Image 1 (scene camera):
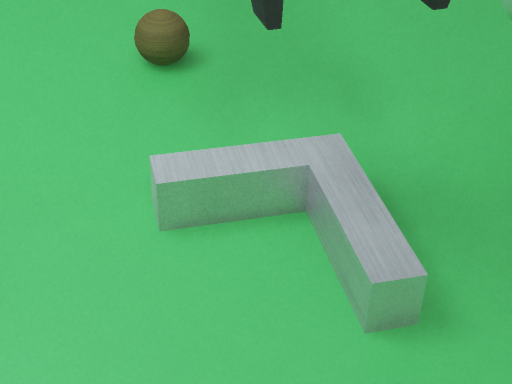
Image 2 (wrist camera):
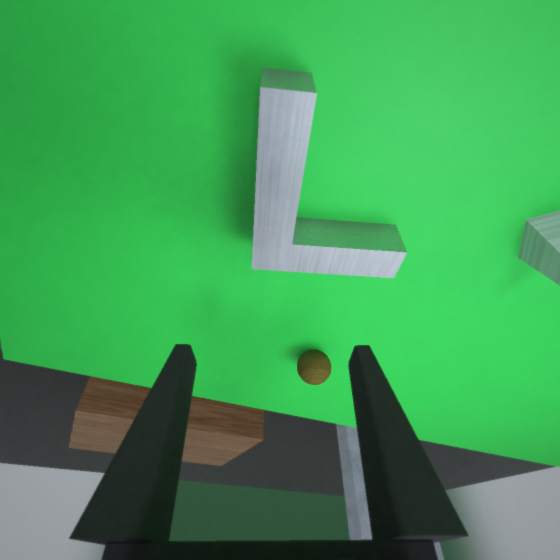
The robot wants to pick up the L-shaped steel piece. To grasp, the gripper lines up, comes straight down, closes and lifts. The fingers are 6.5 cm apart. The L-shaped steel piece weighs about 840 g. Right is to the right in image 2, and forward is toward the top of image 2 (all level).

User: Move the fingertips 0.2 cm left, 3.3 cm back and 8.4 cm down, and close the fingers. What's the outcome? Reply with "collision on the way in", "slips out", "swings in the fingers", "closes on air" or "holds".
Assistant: collision on the way in

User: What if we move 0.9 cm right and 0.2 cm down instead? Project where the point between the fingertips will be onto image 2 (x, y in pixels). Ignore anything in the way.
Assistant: [294, 349]

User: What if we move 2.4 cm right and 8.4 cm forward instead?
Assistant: [377, 162]
